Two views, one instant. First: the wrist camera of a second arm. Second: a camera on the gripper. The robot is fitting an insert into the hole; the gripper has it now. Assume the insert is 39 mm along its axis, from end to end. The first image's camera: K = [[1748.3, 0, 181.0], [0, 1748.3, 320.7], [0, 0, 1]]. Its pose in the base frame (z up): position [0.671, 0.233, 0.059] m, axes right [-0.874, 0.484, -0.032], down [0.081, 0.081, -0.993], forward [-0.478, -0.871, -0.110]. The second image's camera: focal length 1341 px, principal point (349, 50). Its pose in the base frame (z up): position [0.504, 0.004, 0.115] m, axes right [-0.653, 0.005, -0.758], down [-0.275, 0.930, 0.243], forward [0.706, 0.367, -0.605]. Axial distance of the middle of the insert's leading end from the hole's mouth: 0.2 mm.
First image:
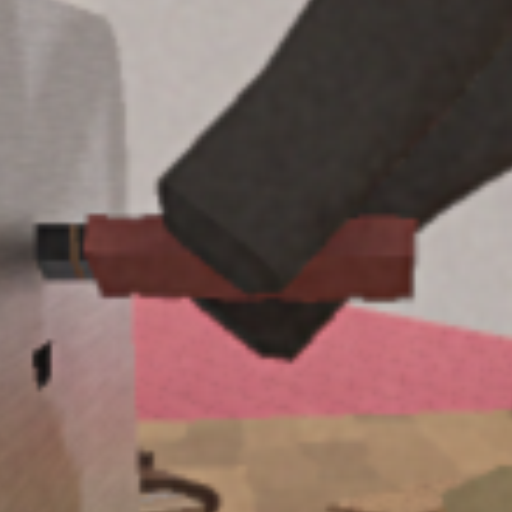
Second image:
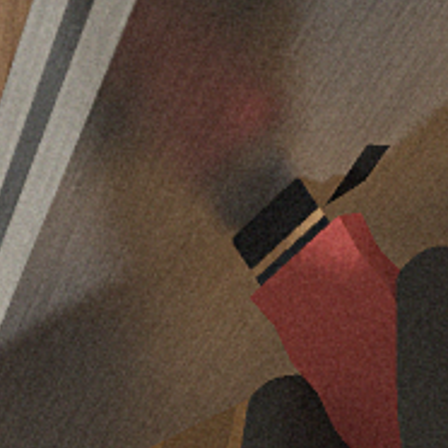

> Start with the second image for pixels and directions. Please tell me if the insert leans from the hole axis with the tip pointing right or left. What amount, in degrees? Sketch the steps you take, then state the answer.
Tip at (272, 207)
10 mm back along its center line: (330, 292)
If it were straight, that would be at (327, 293)
The difference has a component of 2.9 px right
At about 10.79 px/mm, that's 2.9 / 10.79 = 0.3 mm
Its tail end leans asin(0.3 / 10) = 2° that way, so its tip points left
Answer: Left, 2°
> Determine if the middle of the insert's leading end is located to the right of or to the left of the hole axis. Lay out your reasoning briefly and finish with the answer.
Tip at (272, 207), hole at (361, 170)
Gap along the axis ≈ 0.2 mm
Pushed straight in, it lands at (271, 205)
Its miss has a component of 94.3 px left
Scale that way ≈ 10.18 px/mm
Offset = 94.3 / 10.18 = 9.3 mm
Answer: Left
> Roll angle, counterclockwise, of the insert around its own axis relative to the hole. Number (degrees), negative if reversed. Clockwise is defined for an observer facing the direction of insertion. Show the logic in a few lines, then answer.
Across its tip, its midline runs from (240, 236) to (304, 176)
Matched to the hole, that would run from (256, 231) to (289, 181)
So it's rolled about 28° clockwise
Answer: -28
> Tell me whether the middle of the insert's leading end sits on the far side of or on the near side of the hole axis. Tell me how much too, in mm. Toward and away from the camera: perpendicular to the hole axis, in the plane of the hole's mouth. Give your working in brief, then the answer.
The second image: tip at (272, 207), hole at (361, 170)
The first image: tip at (41, 256), hole at (43, 366)
Let g be the gap along the axis, d the offset away from the second image's camera, and s the offset to the right in the second image
s ≈ -9.3 mm
In the second image it looks -1.9 mm out along the axis: 0.96 g + 0.29 d + 0.01 s = -1.9
In the first image it looks -11.5 mm across the axis (down is positive): 0.69 d + 0.72 s = -11.5
Solving: g = 0.2 mm, d = -7.0 mm
Answer: Near side, 7.0 mm
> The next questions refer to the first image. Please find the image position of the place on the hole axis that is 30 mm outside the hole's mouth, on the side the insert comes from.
(328, 361)
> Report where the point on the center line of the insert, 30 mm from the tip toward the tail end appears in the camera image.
(328, 259)
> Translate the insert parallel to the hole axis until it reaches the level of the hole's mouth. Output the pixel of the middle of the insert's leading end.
(38, 256)
